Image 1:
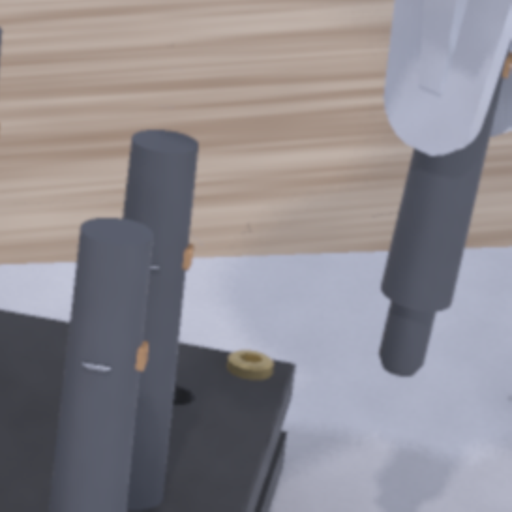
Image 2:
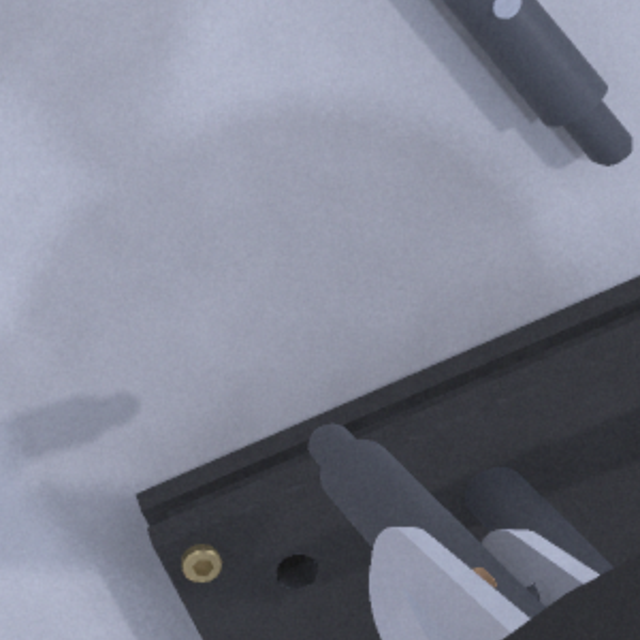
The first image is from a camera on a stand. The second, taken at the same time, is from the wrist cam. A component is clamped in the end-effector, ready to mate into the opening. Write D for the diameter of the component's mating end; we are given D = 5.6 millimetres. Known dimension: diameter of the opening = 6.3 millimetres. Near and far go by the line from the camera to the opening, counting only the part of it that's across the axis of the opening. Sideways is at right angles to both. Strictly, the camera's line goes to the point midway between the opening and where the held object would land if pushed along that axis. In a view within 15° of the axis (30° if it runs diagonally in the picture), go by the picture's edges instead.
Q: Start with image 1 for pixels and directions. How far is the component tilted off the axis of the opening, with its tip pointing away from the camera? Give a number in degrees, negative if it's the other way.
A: 3
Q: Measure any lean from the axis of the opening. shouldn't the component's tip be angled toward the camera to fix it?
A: yes
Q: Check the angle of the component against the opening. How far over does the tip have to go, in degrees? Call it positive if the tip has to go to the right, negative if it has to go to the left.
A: +5°
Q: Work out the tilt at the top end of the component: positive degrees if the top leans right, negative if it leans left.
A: +5°
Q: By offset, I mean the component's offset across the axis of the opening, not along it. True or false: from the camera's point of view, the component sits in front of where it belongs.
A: True
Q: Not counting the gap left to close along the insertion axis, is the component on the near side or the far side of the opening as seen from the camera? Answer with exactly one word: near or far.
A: near
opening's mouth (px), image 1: (169, 394)
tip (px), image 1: (398, 368)
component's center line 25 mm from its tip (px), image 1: (441, 187)
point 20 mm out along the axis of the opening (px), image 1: (185, 253)
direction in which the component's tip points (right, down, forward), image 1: [-0.11, 0.93, 0.36]
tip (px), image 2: (326, 439)
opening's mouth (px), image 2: (297, 572)
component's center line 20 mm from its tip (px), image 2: (389, 508)
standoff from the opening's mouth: 13.9 mm
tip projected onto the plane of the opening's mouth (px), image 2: (292, 394)
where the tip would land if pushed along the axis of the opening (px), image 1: (384, 470)
